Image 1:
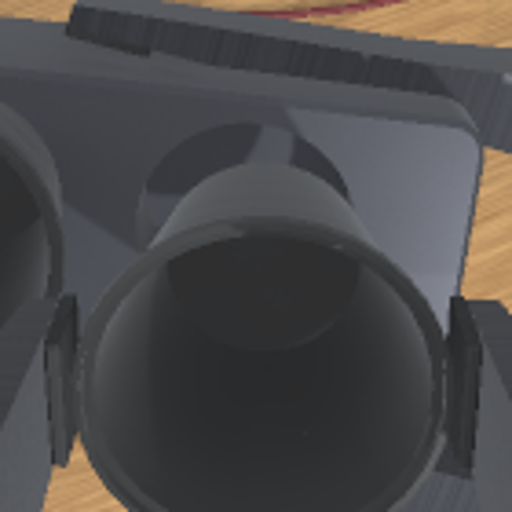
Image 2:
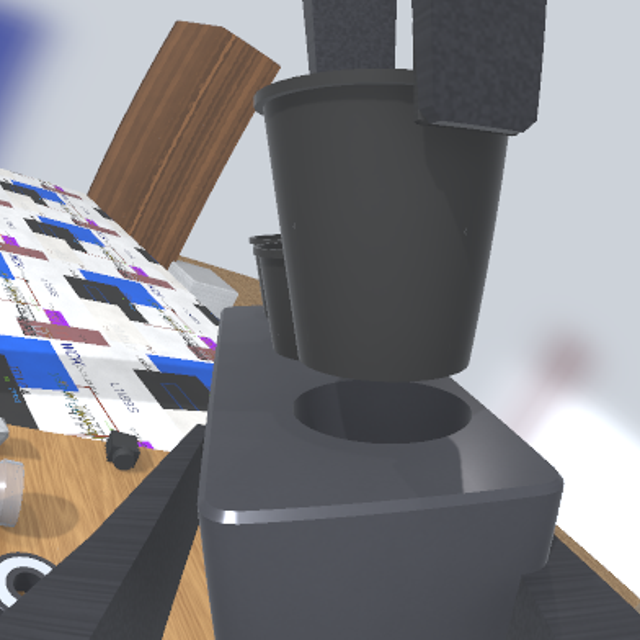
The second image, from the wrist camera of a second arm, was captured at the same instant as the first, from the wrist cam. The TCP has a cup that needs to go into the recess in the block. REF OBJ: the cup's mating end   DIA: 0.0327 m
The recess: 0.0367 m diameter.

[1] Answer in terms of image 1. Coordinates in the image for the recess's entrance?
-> x=245, y=229

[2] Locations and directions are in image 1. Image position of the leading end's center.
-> x=263, y=261

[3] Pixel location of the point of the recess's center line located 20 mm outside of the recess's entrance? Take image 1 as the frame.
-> x=243, y=273

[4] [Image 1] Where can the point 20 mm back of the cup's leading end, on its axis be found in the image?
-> x=263, y=311

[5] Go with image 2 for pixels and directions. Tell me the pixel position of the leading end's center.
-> x=383, y=355

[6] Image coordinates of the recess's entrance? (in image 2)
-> x=382, y=406

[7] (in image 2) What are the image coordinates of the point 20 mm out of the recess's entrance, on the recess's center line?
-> x=385, y=309

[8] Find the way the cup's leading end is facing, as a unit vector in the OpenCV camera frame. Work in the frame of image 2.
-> [0.01, 0.94, 0.34]

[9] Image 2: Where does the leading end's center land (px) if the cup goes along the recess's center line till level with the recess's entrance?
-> x=381, y=412

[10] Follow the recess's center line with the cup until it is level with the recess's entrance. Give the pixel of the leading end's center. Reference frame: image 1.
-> x=263, y=236

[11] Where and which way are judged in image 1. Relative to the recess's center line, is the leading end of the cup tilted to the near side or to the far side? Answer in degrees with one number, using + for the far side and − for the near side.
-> 0.0

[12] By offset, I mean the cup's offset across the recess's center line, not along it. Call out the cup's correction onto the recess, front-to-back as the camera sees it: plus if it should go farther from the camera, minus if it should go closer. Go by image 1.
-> -1.2 mm

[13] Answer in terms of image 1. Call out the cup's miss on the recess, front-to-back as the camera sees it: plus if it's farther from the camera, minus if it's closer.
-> +1.2 mm

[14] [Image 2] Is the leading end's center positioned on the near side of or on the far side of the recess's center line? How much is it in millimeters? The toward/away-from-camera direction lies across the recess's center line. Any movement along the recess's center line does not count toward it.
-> Near side, 3.2 mm

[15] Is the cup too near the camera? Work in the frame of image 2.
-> Yes
